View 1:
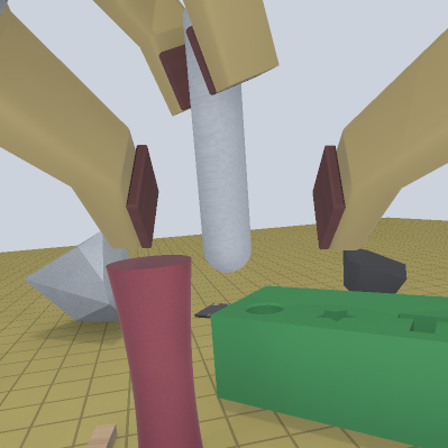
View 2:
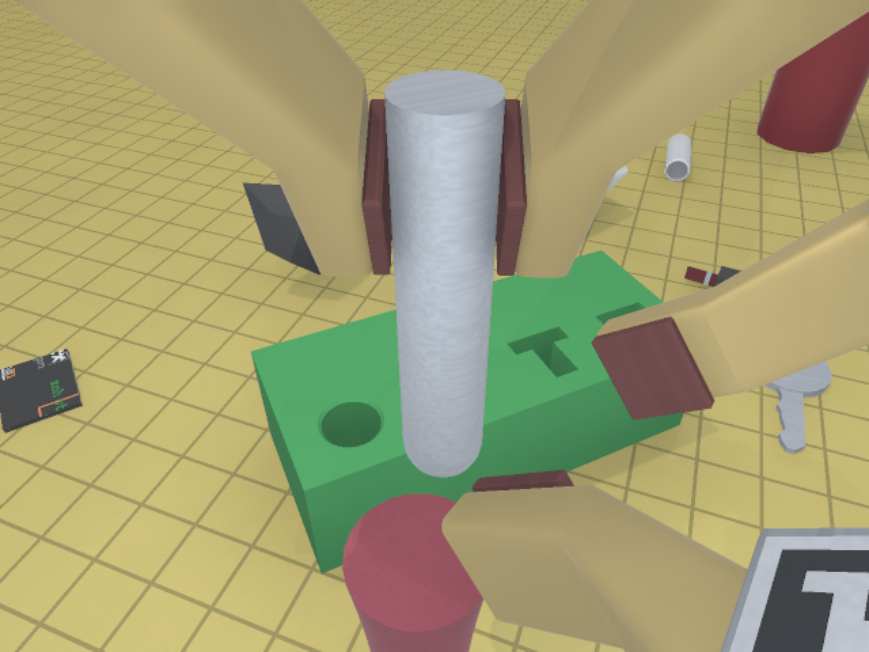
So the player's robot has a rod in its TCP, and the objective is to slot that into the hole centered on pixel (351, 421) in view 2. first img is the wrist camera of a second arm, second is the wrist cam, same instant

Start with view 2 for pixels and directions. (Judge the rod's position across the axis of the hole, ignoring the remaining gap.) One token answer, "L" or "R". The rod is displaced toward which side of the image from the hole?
R

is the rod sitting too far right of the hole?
yes

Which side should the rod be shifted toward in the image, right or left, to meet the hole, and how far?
Left, 20 mm

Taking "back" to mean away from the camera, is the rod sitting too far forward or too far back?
too far forward
